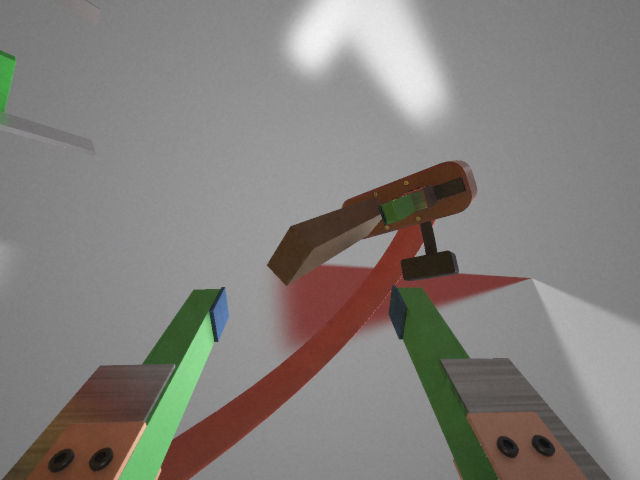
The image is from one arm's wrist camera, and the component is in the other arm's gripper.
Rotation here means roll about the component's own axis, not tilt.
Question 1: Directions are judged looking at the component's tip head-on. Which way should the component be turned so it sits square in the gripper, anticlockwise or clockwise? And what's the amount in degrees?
31° clockwise
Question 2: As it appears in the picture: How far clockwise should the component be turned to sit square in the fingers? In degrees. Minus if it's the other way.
+31
